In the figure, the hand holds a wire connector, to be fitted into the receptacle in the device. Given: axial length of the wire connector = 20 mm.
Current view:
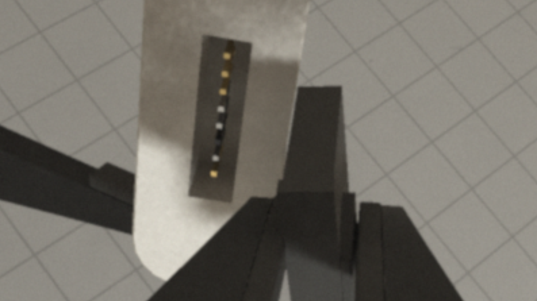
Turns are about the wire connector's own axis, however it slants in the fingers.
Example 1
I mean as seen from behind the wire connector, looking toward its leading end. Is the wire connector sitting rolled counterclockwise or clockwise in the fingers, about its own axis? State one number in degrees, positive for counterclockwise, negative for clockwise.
+6
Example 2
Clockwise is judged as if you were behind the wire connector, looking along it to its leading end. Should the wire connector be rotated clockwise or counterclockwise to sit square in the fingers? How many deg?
6° clockwise
